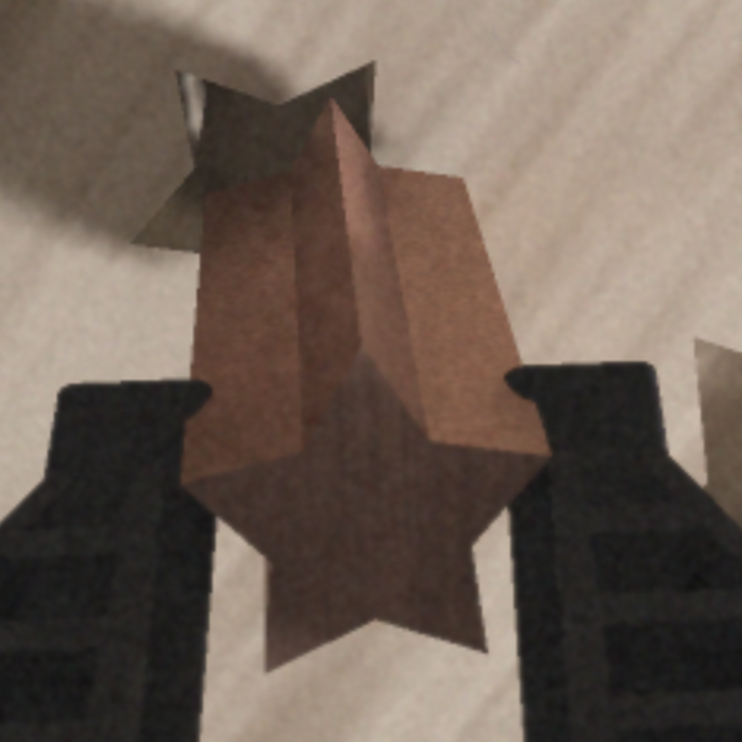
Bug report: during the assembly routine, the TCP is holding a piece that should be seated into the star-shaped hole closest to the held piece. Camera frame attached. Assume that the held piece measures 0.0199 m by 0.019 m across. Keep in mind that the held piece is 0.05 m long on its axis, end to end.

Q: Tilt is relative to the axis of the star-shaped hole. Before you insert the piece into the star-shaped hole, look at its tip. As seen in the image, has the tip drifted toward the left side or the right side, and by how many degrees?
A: The left side, 2 degrees
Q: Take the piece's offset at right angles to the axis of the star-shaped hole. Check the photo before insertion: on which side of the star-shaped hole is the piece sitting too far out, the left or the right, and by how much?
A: The right, 4 mm
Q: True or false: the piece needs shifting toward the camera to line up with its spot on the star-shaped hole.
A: True
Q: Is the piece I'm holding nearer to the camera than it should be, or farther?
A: It's farther than it should be.
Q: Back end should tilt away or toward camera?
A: away
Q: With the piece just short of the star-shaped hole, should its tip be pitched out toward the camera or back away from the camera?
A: Out toward the camera
